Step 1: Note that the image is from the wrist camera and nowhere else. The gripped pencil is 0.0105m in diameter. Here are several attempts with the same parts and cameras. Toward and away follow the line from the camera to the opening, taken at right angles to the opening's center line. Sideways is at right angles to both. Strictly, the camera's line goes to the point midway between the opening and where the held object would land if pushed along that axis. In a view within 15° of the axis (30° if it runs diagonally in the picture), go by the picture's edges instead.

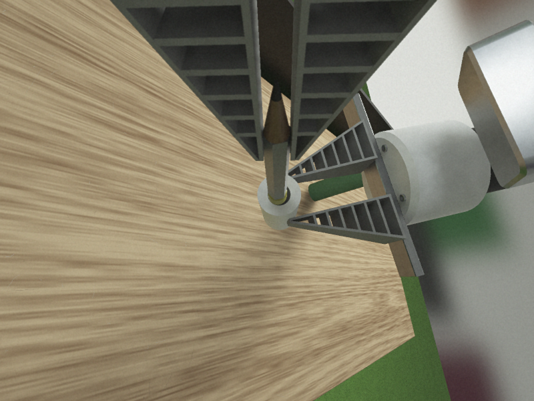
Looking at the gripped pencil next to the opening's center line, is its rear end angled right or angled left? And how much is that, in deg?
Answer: 0 deg
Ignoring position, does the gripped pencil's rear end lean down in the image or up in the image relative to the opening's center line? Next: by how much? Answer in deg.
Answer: up, 2 deg
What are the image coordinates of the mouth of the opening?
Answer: (279, 194)
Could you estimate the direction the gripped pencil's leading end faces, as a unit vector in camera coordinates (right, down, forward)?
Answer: [0.03, 0.29, 0.96]

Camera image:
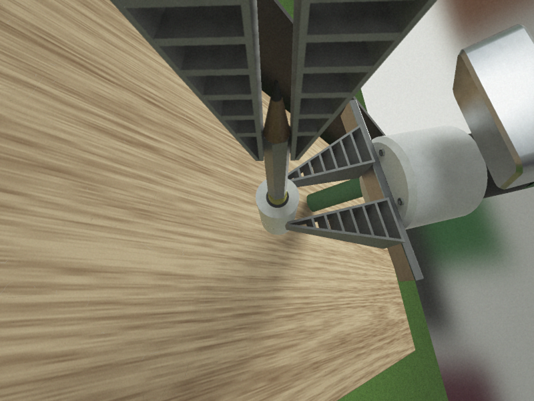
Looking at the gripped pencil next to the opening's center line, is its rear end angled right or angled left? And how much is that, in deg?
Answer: 0 deg
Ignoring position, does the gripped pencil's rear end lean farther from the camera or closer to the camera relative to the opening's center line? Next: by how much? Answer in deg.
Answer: 0 deg
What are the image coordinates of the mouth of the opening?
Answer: (277, 196)
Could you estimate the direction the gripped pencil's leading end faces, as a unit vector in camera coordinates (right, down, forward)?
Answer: [0.03, 0.29, 0.96]

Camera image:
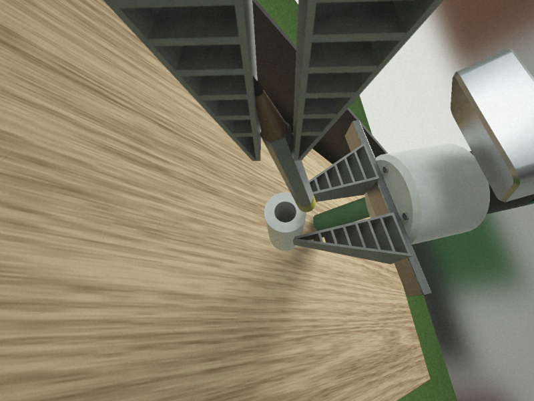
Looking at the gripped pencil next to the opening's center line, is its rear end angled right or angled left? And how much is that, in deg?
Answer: left, 12 deg
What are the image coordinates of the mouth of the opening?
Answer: (285, 211)
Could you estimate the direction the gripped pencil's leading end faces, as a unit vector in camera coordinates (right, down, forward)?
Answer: [0.26, 0.36, 0.90]

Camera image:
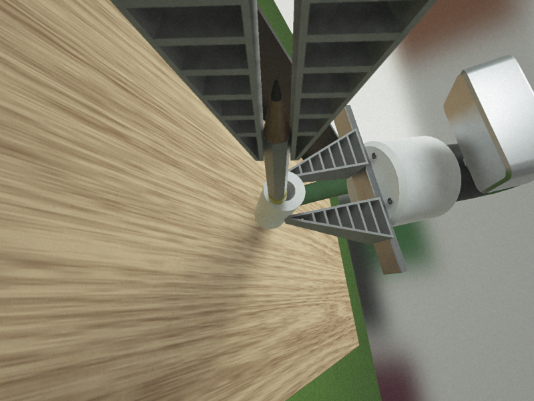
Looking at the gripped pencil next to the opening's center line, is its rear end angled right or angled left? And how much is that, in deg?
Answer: left, 9 deg
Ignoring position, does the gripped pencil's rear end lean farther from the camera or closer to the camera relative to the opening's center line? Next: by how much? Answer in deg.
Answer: closer, 5 deg
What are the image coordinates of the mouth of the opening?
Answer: (284, 190)
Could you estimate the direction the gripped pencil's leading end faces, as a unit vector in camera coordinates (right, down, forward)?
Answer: [0.03, 0.29, 0.96]

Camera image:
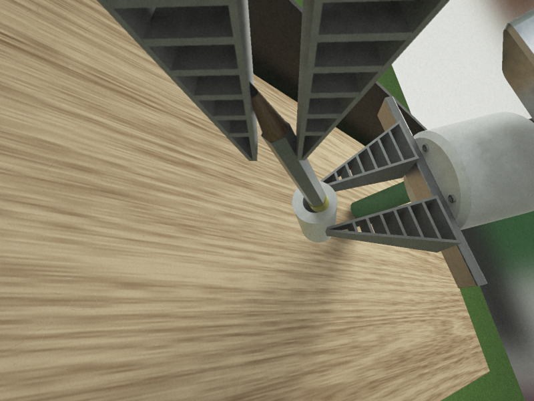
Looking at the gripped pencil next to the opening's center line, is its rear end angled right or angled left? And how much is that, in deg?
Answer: left, 10 deg
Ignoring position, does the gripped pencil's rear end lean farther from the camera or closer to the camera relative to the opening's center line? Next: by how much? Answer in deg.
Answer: farther, 3 deg
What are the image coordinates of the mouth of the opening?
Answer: (314, 201)
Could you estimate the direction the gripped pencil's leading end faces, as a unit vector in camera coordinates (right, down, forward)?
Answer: [0.35, 0.36, 0.86]

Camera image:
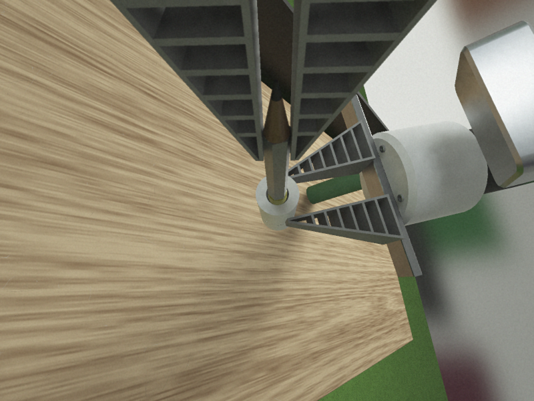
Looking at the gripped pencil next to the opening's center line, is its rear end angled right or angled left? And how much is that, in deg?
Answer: 0 deg
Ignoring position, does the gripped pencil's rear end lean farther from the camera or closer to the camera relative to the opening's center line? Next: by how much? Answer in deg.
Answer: farther, 2 deg
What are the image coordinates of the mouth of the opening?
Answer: (277, 193)
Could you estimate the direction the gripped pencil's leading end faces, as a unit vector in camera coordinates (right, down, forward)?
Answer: [0.03, 0.30, 0.95]

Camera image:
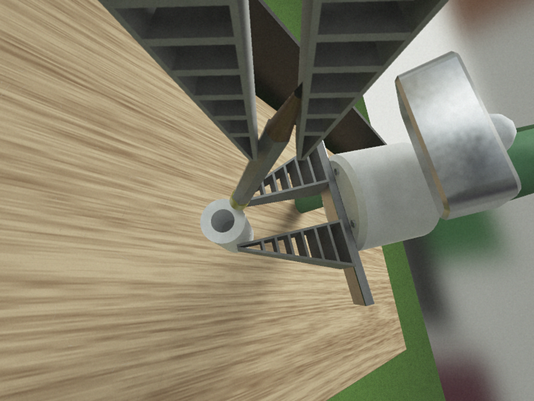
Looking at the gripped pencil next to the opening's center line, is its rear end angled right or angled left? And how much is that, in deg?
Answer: right, 18 deg
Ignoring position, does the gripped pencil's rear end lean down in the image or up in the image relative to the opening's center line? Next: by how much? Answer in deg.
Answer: up, 5 deg
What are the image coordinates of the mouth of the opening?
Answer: (222, 220)
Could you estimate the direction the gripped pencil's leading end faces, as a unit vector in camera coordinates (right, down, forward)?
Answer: [-0.28, 0.34, 0.90]

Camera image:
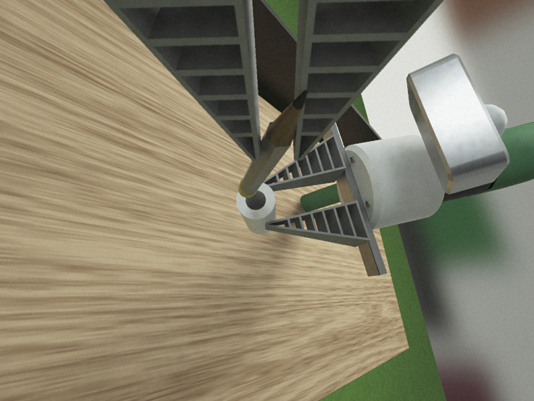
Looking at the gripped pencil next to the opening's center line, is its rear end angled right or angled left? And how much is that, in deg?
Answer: right, 13 deg
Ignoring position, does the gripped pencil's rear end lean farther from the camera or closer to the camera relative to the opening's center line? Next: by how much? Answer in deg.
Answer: closer, 8 deg
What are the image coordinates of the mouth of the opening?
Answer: (255, 200)
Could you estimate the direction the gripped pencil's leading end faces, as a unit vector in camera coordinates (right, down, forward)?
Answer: [-0.23, 0.23, 0.95]
